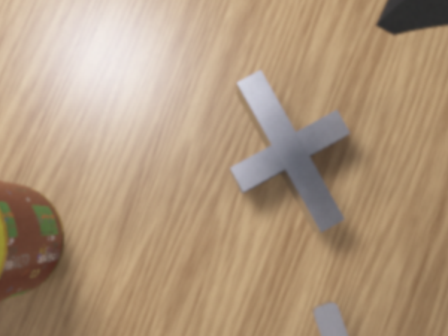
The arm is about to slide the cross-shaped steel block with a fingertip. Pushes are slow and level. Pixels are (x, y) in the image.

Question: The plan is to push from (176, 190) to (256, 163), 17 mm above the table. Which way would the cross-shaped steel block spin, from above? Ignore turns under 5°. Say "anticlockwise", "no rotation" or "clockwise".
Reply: no rotation
